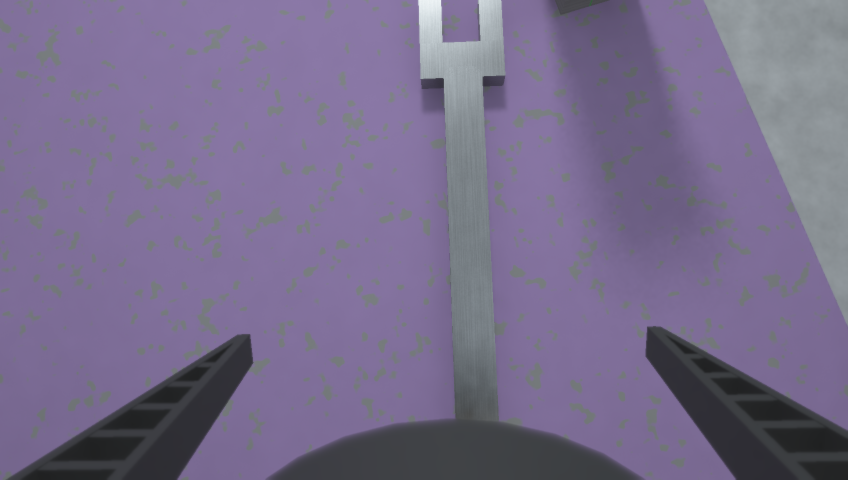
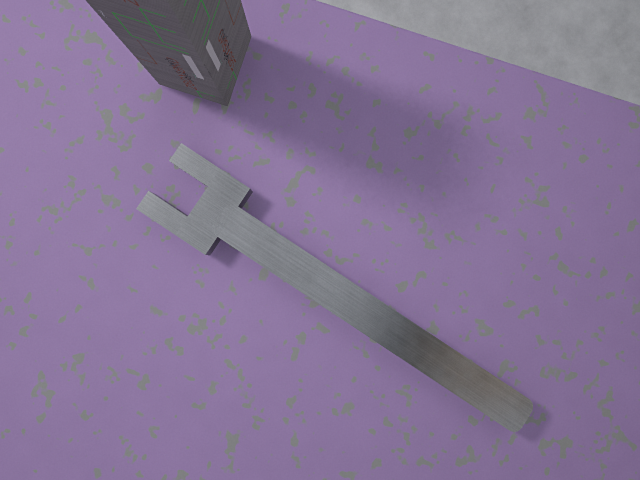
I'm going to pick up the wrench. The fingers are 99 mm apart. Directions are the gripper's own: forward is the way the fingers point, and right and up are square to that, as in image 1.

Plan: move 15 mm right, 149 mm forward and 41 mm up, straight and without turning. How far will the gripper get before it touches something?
All the way

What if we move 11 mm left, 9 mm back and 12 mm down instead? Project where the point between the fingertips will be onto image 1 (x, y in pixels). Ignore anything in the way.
(402, 408)

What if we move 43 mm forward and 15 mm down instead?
(446, 333)

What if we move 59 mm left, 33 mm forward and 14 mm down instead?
(258, 348)
